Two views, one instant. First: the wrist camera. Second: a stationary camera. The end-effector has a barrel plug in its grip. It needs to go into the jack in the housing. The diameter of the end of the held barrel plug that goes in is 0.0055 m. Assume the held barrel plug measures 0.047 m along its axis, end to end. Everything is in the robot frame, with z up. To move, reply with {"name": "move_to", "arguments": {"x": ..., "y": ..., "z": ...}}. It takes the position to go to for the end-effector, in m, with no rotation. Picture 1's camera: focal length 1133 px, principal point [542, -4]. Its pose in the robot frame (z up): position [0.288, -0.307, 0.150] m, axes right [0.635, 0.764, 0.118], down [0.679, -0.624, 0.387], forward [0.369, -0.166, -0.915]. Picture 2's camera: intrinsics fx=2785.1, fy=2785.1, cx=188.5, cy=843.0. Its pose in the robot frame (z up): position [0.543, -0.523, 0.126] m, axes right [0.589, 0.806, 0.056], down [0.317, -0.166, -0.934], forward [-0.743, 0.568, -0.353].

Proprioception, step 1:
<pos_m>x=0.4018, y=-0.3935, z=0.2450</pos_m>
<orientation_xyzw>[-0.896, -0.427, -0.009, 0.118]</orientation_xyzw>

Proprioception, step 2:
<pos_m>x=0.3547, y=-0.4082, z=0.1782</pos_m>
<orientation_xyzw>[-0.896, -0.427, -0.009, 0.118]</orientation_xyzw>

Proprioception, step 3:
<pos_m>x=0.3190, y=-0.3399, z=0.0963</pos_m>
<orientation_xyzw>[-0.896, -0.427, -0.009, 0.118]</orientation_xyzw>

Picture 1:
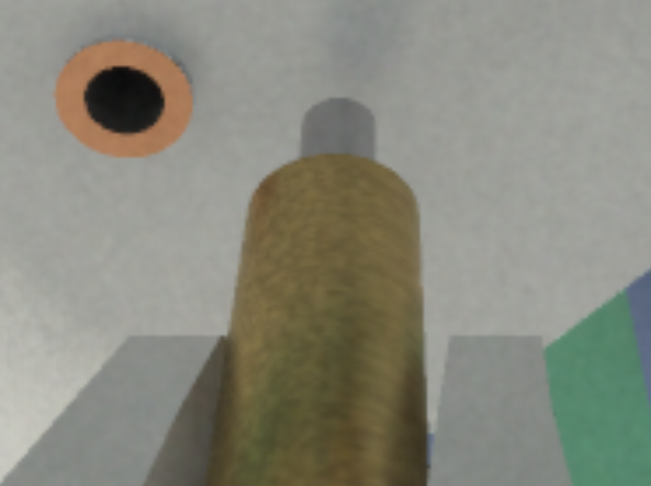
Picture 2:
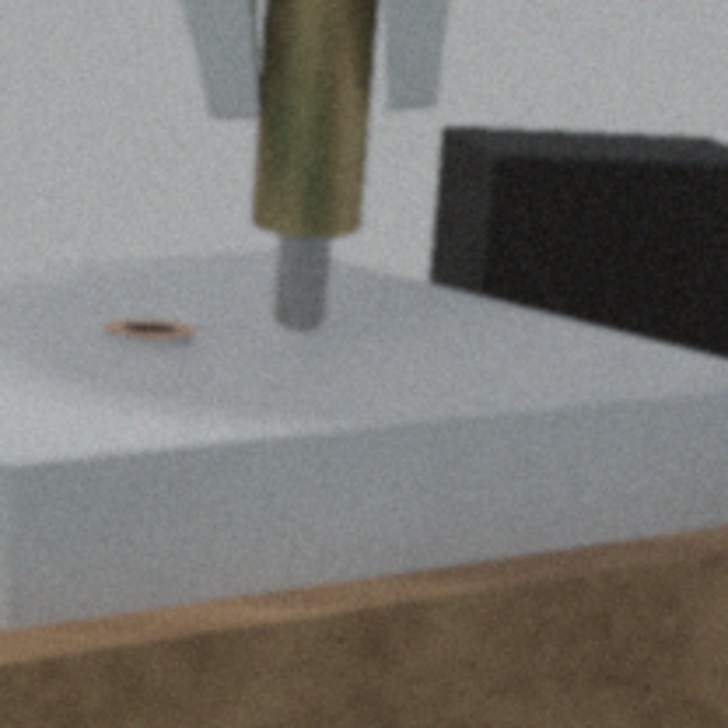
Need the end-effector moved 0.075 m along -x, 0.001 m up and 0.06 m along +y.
{"name": "move_to", "arguments": {"x": 0.2440, "y": -0.2799, "z": 0.0973}}
